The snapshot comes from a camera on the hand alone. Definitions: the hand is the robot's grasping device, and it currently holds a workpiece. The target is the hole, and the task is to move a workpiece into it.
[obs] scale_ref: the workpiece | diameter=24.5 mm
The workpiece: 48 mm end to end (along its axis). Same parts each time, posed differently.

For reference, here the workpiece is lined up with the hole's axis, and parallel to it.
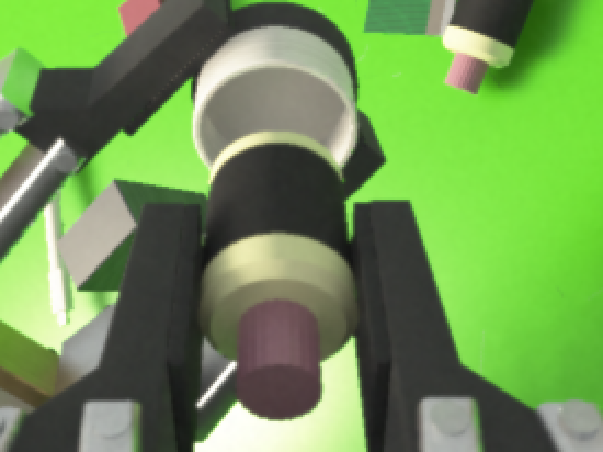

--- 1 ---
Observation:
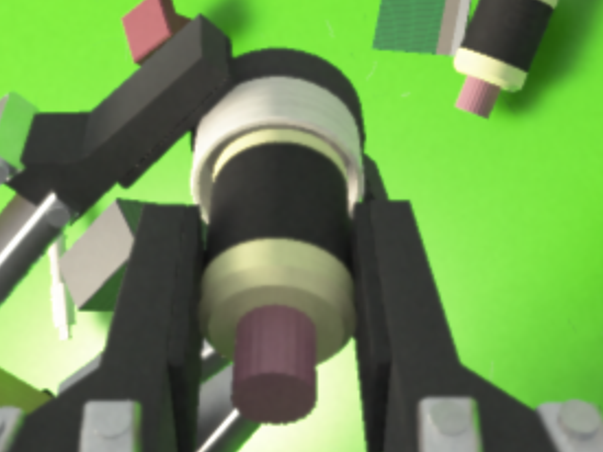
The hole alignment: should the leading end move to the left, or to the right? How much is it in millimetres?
1 mm left

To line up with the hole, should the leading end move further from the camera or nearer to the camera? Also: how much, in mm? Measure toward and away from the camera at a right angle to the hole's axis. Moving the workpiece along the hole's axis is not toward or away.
6 mm further

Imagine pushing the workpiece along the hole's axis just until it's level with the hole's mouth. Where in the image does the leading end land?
(280, 166)

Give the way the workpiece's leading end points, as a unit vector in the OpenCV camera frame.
[0.04, -0.58, 0.81]

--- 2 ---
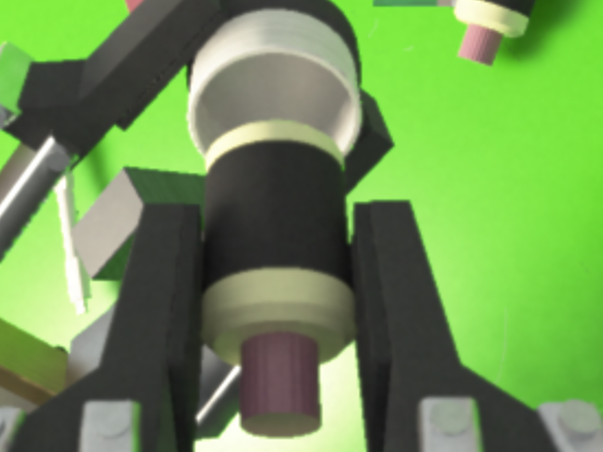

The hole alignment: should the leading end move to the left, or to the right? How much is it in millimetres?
0 mm

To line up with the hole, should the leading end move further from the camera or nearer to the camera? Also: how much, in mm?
0 mm

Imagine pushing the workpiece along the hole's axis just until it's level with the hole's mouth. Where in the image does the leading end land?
(273, 120)

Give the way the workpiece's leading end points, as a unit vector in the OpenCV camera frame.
[-0.01, -0.79, 0.62]

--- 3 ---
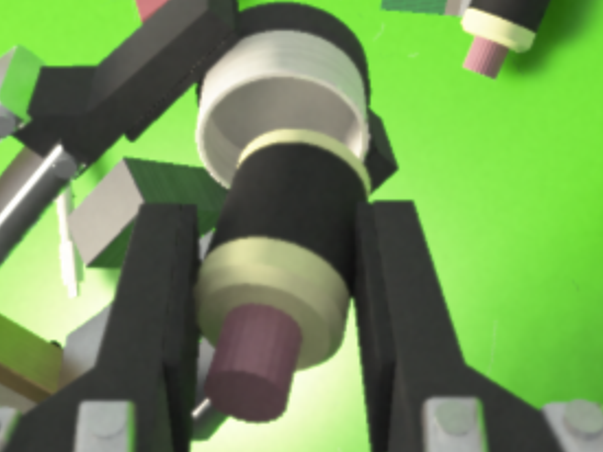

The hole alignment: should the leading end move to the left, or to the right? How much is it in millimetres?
4 mm left

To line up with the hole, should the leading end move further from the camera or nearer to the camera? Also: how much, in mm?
1 mm nearer

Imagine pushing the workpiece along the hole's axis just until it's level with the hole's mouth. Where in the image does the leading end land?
(304, 145)

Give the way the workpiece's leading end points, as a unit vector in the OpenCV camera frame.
[0.22, -0.58, 0.79]

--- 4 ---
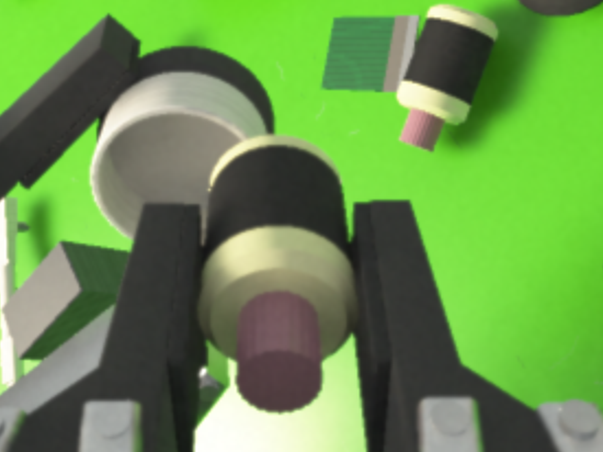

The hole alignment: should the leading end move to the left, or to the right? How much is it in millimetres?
18 mm left

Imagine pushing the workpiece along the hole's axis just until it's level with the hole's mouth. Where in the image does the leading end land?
(276, 185)

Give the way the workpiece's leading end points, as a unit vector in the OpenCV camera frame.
[0.01, -0.47, 0.88]

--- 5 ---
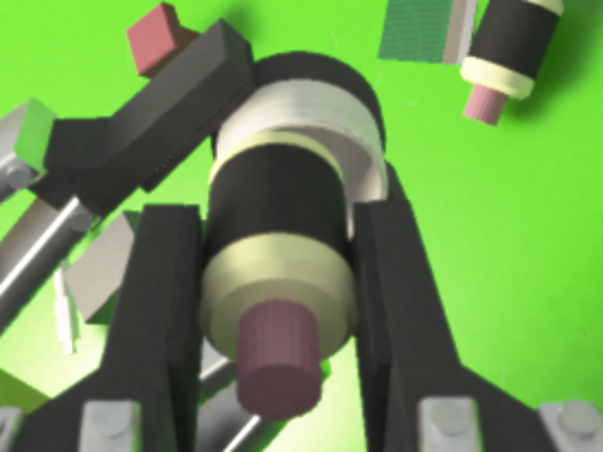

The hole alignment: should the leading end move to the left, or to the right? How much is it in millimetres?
5 mm right

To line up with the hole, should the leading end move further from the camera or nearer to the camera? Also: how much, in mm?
5 mm further

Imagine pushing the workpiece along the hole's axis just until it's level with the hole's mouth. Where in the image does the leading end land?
(275, 170)

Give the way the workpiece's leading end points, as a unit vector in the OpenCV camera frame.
[0.01, -0.54, 0.84]

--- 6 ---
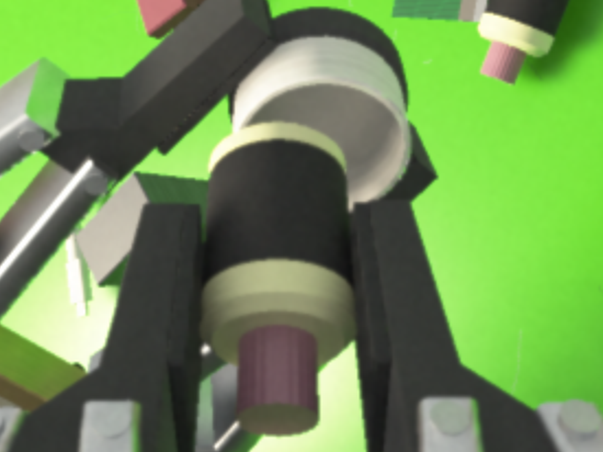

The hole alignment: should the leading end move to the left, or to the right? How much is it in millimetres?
8 mm right

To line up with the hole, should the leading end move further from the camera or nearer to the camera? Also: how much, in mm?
1 mm further

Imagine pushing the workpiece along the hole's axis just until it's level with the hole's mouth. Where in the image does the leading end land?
(277, 148)

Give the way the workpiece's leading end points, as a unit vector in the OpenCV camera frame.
[0.01, -0.73, 0.68]

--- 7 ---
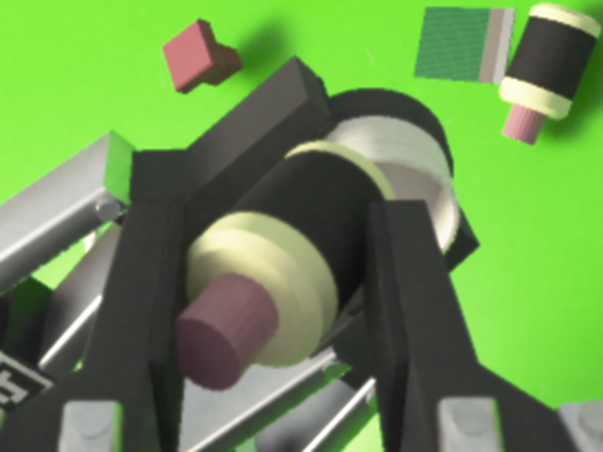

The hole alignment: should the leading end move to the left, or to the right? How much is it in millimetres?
7 mm right

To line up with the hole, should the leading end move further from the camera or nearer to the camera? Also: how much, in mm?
14 mm further

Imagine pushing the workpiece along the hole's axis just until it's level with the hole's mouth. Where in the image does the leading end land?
(335, 172)

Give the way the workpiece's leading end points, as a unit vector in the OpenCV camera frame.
[0.47, -0.36, 0.80]
